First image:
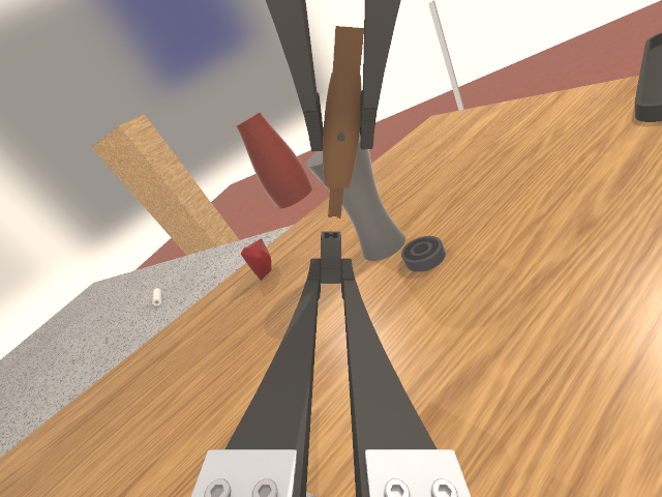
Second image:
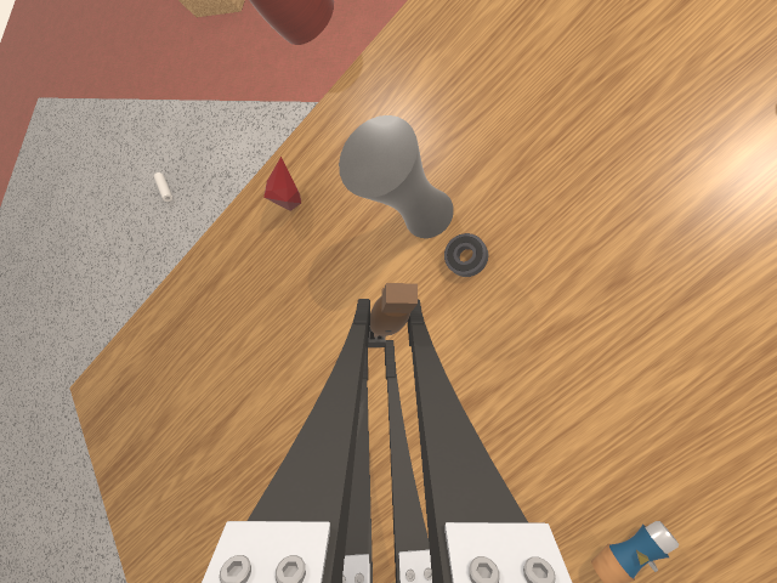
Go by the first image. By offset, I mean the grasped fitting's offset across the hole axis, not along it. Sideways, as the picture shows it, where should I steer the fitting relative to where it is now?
Further left
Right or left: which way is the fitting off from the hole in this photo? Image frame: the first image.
It's off to the right.
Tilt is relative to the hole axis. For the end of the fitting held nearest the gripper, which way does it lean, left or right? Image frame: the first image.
right
